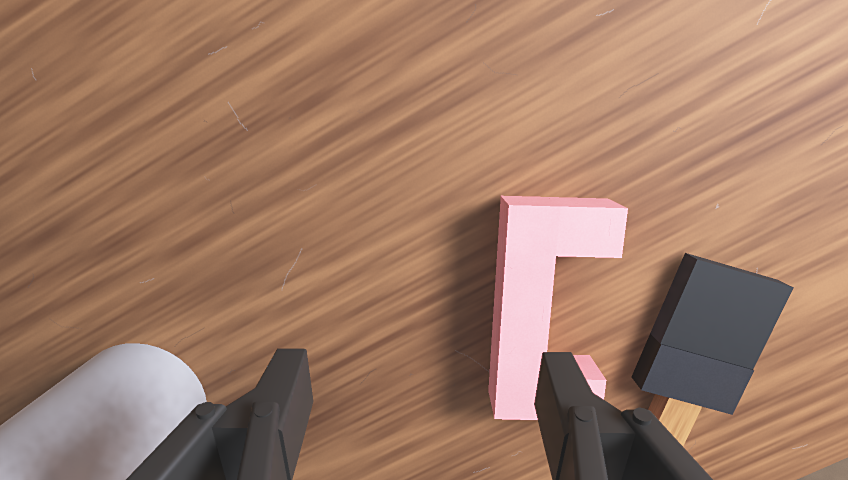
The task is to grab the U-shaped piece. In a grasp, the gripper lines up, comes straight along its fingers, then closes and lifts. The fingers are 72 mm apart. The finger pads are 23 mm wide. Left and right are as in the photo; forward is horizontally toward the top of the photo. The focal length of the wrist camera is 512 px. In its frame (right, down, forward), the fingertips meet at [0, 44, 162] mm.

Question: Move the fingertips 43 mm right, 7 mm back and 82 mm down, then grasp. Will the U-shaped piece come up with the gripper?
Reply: Yes.

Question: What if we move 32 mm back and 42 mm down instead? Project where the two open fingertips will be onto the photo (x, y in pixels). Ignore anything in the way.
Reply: [336, 395] and [512, 397]

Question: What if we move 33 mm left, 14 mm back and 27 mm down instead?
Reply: [239, 373] and [431, 375]

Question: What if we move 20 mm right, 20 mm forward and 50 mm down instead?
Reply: [384, 269] and [564, 271]

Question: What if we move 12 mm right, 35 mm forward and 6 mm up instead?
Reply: [340, 279] and [590, 282]

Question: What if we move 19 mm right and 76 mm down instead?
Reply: [388, 293] and [544, 295]

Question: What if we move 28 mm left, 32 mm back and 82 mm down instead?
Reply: [293, 351] and [440, 352]

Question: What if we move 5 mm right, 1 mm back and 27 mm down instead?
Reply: [338, 341] and [535, 344]
